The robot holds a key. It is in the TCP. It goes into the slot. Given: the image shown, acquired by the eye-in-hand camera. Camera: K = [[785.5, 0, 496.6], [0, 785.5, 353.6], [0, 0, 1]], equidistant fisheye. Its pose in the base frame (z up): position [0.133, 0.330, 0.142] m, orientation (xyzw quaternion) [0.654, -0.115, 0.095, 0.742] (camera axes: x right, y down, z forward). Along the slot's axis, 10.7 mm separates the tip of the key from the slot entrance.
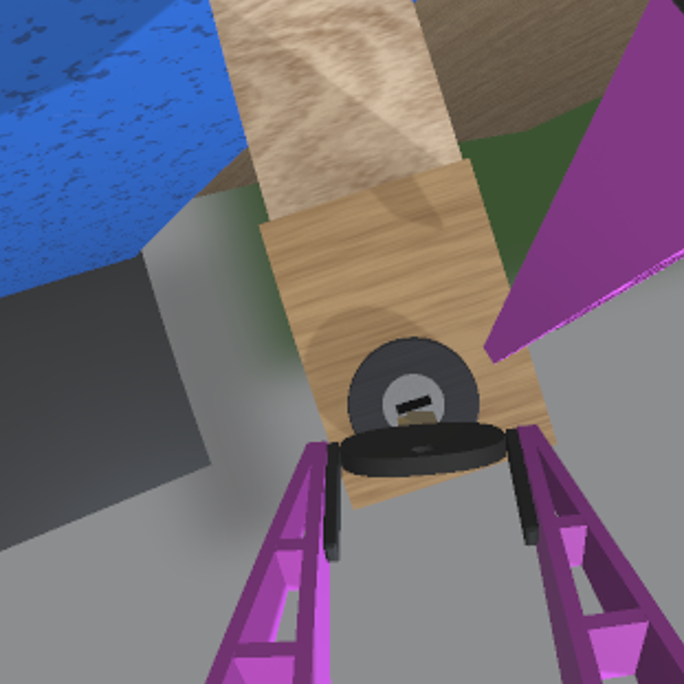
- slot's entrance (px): [413, 404]
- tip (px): [414, 415]
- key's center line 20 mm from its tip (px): [419, 433]
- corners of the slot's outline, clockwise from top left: [394, 405], [429, 394], [432, 404], [398, 415]
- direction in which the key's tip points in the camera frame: [-0.14, -0.09, 0.99]
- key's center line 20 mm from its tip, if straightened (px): [415, 434]
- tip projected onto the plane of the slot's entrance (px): [414, 407]
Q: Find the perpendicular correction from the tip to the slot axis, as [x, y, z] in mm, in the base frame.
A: [0.0, 0.0, -0.6]
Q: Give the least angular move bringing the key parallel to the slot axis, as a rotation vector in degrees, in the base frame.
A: [-1, 0, 2]
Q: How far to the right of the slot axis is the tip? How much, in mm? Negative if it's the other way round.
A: 0
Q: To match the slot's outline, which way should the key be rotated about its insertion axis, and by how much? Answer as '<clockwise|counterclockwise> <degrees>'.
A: counterclockwise 14
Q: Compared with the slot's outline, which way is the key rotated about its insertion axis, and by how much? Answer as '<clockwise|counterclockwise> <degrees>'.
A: clockwise 14
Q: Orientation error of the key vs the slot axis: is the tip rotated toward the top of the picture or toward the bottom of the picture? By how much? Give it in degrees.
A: 0°
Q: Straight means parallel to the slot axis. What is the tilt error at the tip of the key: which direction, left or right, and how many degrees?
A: Left, 2°
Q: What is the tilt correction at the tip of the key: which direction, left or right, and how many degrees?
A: Right, 2°
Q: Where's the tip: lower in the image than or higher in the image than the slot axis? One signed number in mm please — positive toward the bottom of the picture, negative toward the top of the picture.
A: 1
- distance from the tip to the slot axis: 1 mm
